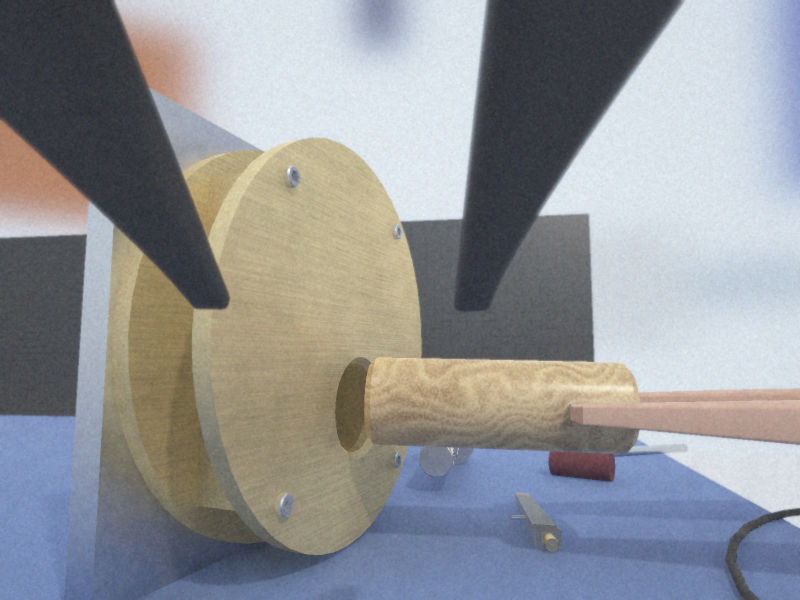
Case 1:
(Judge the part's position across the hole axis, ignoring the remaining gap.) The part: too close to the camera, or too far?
Too close

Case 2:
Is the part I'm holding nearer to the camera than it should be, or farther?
It's nearer than it should be.

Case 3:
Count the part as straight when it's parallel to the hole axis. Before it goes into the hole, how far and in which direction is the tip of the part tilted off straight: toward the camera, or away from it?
18° toward the camera

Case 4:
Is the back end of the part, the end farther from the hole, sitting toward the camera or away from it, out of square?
Away from it

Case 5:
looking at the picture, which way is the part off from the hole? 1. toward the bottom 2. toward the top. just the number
2
